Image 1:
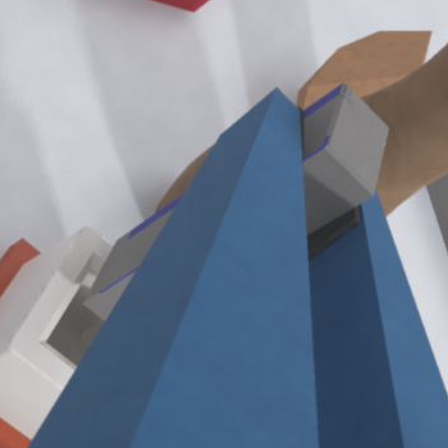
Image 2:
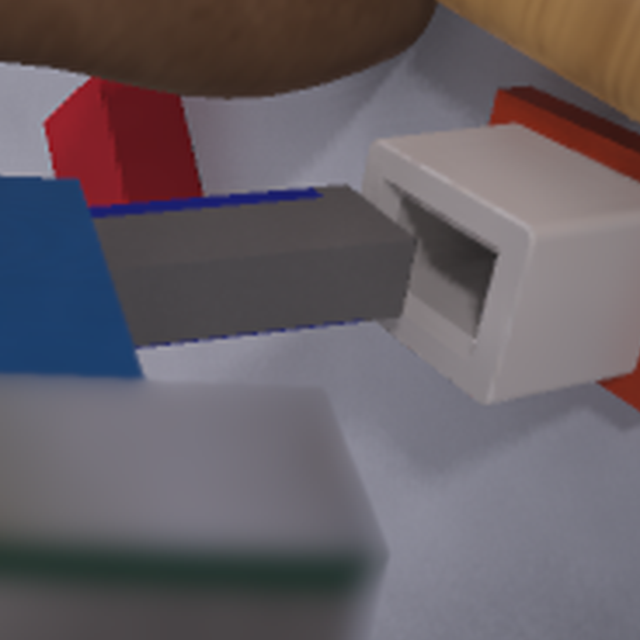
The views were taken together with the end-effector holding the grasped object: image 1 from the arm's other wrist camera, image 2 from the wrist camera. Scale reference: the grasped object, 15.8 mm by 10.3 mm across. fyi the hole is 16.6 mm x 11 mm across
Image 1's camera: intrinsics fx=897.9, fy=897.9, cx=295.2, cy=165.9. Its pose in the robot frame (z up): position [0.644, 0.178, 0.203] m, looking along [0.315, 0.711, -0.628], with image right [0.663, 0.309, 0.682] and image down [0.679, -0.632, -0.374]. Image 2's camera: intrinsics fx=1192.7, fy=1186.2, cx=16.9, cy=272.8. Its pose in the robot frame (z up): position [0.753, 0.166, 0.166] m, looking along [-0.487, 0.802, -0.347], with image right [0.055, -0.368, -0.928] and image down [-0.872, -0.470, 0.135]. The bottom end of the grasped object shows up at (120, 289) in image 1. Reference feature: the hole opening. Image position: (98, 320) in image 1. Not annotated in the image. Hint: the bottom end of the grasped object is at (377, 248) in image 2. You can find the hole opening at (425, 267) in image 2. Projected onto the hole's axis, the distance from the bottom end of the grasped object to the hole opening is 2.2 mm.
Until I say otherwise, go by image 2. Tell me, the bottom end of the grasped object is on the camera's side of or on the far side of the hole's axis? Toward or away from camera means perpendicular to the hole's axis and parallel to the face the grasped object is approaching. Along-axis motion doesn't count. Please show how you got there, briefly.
Image 2: tip at (377, 248), hole at (425, 267)
Image 1: tip at (120, 289), hole at (98, 320)
Let g be the gap along the axis, d the offset away from image 2's camera, and s the offset downward in image 2
s ≈ -3.1 mm
In image 2 it looks 5.0 mm out along the axis: 0.78 g + 0.63 d + 0.01 s = 5.0
In image 1 it looks -3.2 mm across the axis (down is positive): -0.88 d - 0.47 s = -3.2
Solving: g = 2.2 mm, d = 5.3 mm
=> Far side
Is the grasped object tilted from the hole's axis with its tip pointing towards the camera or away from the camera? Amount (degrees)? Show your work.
Tip at (377, 248)
30 mm back along its center line: (143, 272)
If it were straight, that would be at (156, 282)
The difference has a component of 12.5 px away from the camera
At about 3.97 px/mm, that's 12.5 / 3.97 = 3.1 mm
Its tail end leans asin(3.1 / 30) = 6° that way, so its tip points towards the camera
=> Towards, 6 degrees
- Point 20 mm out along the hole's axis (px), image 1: (167, 286)
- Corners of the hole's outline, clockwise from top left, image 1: (96, 265), (141, 303), (101, 378), (51, 339)
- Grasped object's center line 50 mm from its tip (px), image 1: (325, 158)
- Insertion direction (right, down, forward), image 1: [-0.68, 0.37, 0.63]
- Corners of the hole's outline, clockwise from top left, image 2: (389, 196), (484, 256), (462, 342), (373, 276)
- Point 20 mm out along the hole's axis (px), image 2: (279, 291)
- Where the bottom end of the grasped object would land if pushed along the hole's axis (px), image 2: (392, 246)
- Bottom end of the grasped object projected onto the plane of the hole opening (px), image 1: (113, 293)
